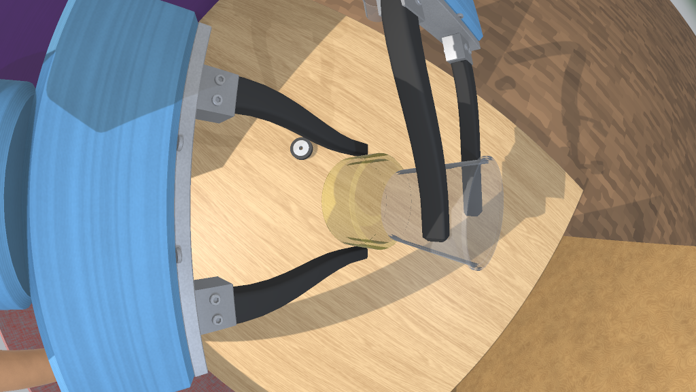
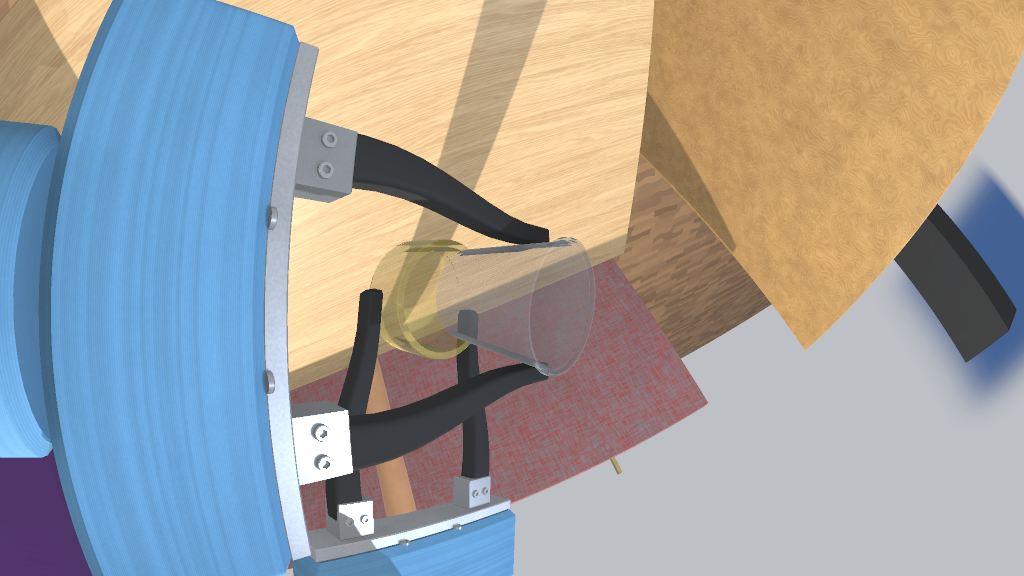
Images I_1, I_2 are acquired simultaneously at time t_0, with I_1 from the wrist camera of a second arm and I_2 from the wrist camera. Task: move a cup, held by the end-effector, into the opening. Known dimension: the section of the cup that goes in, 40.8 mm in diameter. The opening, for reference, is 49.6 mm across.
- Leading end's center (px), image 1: (404, 205)
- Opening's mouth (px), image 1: (384, 201)
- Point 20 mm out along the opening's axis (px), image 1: (413, 201)
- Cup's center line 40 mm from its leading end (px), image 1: (469, 212)
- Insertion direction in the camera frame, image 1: [-0.68, 0.02, 0.73]
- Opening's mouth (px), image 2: (446, 300)
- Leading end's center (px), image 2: (468, 294)
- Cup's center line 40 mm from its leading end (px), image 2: (544, 304)
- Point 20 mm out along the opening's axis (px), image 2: (477, 304)
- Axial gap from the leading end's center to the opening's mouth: 11 mm
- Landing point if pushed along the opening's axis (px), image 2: (452, 292)
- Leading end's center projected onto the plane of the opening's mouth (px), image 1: (389, 205)
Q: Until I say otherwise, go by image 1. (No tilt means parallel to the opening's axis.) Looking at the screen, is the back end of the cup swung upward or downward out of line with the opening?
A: downward
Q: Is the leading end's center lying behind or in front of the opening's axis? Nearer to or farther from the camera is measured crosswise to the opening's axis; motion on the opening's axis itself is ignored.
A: Behind
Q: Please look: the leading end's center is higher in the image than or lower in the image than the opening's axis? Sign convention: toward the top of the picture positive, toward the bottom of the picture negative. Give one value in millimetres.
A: -2
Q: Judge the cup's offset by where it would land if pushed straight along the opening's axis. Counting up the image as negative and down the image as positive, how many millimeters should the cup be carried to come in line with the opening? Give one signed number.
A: -2 mm
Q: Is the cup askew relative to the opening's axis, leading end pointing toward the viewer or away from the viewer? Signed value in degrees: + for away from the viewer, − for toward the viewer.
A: 1
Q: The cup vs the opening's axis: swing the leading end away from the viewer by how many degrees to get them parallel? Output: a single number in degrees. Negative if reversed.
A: -1
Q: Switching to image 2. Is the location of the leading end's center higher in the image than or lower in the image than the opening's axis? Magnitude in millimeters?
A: Higher, 4 mm
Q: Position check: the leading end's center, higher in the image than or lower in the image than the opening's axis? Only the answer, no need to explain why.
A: Higher
